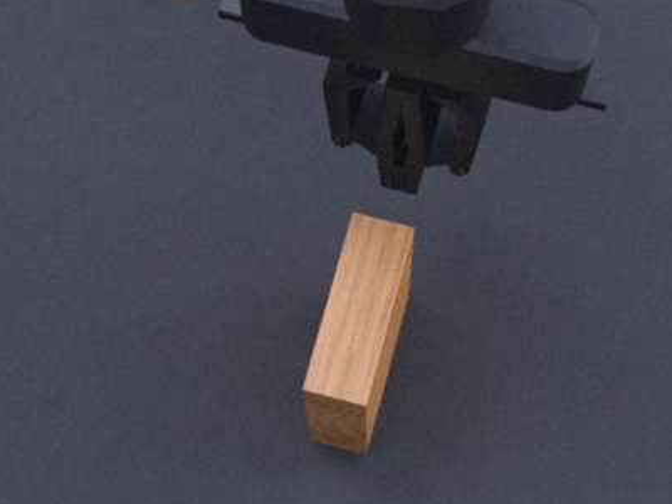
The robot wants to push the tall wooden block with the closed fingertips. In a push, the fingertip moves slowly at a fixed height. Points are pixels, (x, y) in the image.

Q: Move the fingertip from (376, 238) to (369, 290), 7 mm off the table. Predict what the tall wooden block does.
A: It slides along with almost no turn.

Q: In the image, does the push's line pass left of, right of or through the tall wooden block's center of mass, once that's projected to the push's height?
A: Through it

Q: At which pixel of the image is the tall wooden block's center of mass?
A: (359, 339)
